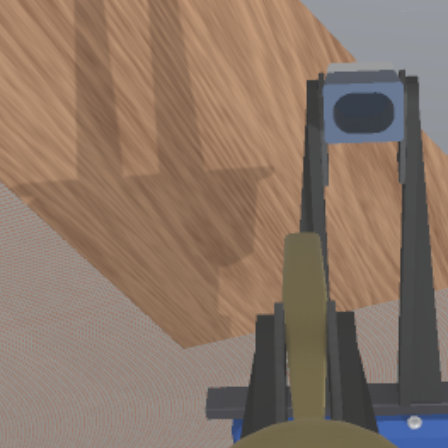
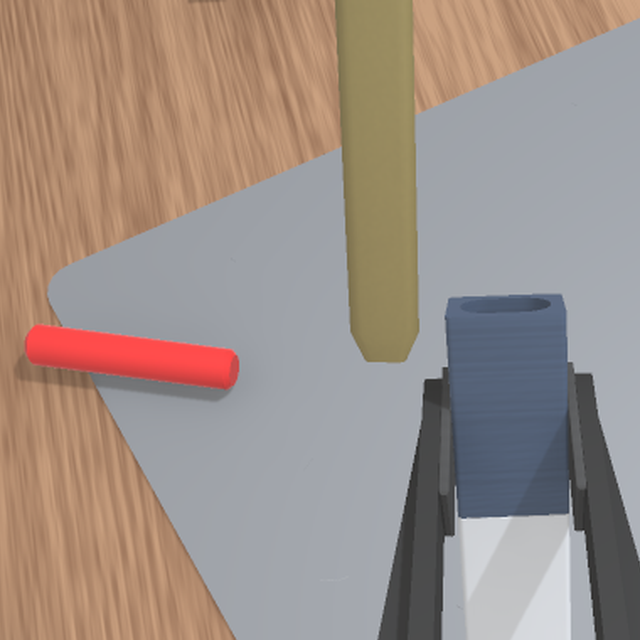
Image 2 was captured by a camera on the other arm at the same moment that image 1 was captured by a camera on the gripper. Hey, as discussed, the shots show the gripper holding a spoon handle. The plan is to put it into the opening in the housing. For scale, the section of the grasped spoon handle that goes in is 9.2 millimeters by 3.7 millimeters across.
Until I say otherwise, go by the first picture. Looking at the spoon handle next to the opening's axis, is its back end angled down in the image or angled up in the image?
Up

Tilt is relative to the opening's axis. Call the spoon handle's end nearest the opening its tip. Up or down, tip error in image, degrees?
Down 1.9°
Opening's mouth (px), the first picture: (363,113)
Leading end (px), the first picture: (302,236)
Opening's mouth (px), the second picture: (505,305)

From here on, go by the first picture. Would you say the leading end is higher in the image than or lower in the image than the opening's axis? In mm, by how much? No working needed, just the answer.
Lower, 31 mm
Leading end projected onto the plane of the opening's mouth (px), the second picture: (386,363)
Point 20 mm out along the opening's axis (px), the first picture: (365,124)

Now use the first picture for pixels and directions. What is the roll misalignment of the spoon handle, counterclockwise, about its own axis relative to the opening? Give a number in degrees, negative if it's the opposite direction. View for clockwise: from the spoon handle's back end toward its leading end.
-0.5

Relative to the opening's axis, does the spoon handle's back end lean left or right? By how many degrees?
Right, 3.0°

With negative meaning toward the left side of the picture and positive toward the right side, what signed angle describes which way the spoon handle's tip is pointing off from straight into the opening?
-3.0°
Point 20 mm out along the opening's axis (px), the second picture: (500,181)
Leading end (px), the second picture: (385,360)
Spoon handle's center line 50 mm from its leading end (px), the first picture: (304,288)
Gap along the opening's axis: 1 mm
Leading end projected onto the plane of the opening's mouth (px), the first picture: (302,236)
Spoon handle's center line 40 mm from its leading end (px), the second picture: (375,38)

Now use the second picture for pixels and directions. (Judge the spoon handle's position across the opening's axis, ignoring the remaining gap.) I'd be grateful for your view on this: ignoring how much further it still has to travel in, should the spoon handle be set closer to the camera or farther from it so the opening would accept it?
farther

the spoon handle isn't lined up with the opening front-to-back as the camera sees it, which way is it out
forward, toward the camera

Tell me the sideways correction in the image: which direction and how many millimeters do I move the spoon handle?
Right, 18 mm

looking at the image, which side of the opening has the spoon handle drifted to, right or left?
left
